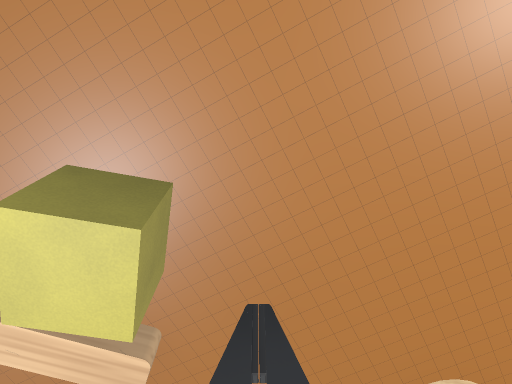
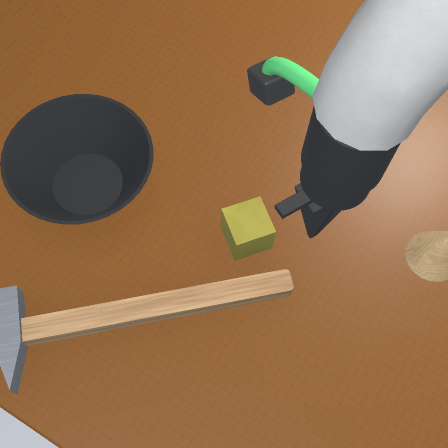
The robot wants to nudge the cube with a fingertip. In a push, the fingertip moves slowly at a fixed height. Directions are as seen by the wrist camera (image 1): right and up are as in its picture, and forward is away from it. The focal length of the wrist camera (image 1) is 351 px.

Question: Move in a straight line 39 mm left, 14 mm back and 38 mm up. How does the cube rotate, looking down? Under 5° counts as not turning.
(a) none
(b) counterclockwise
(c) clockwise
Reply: b
